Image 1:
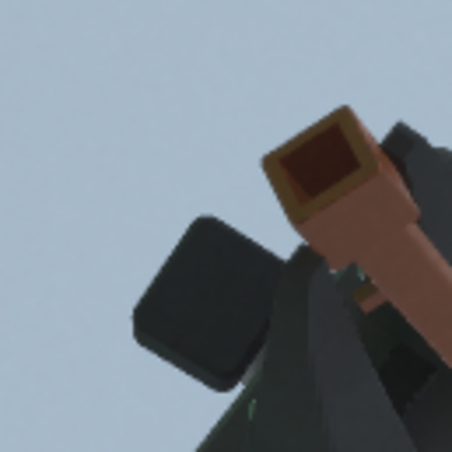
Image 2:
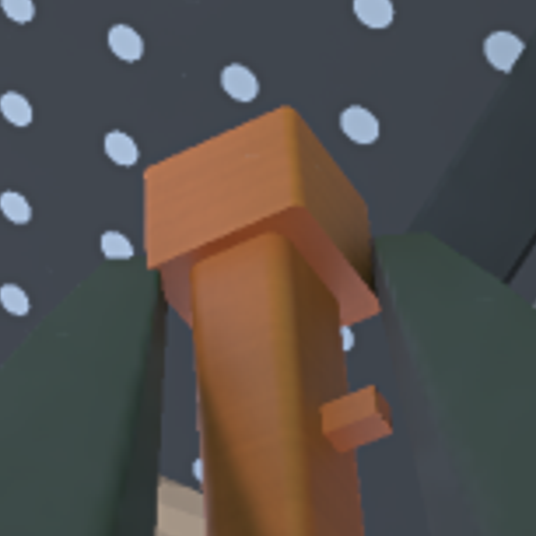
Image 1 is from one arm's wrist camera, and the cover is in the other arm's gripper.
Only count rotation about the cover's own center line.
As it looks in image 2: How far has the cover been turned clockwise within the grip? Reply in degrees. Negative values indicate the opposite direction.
-26

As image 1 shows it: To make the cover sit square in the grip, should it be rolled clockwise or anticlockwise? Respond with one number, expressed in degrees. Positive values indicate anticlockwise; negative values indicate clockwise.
26

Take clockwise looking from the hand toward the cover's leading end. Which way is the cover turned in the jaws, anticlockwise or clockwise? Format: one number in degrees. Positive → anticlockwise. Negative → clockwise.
26

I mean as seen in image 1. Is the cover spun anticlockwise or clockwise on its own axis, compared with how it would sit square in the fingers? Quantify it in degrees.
clockwise, 26°

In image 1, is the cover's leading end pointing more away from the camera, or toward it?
toward
